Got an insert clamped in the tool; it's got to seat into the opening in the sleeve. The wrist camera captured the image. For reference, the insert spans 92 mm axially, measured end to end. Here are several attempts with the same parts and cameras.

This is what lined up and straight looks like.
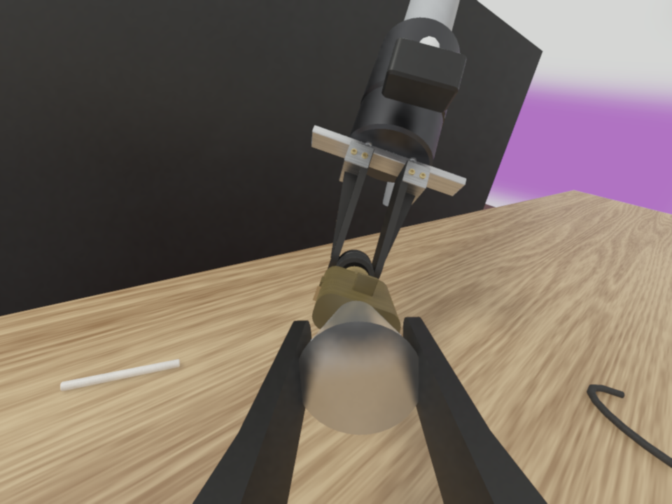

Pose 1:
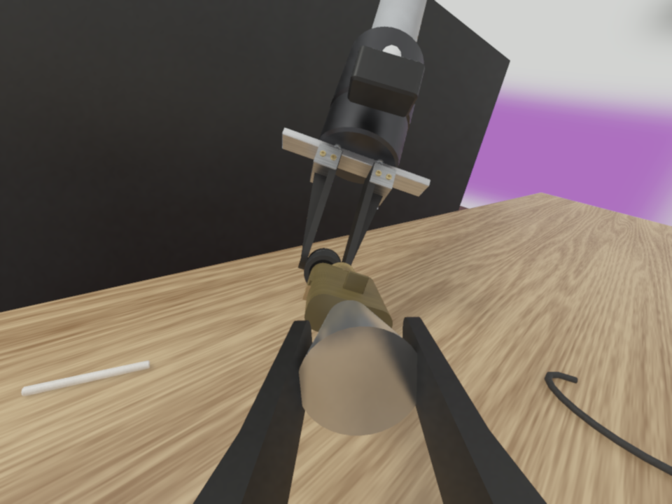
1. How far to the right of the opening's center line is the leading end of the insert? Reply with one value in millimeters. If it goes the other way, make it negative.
10

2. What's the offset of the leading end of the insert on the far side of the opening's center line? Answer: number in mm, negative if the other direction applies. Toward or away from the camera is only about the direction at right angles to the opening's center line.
-2

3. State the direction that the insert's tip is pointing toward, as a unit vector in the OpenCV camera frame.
[-0.05, -0.25, 0.97]

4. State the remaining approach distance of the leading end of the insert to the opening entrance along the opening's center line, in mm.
15 mm

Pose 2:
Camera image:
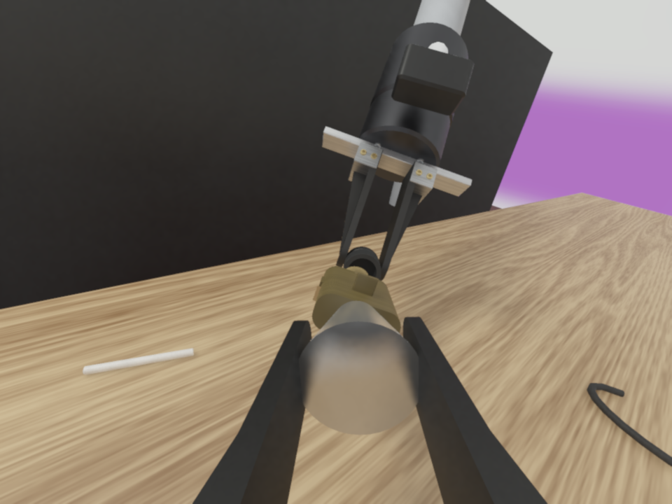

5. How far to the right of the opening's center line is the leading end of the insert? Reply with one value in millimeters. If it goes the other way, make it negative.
-5

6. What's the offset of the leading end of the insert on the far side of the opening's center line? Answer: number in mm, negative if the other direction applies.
0

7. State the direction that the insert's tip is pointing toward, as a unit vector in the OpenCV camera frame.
[0.05, -0.21, 0.98]

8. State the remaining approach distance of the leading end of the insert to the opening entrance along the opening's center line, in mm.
17 mm
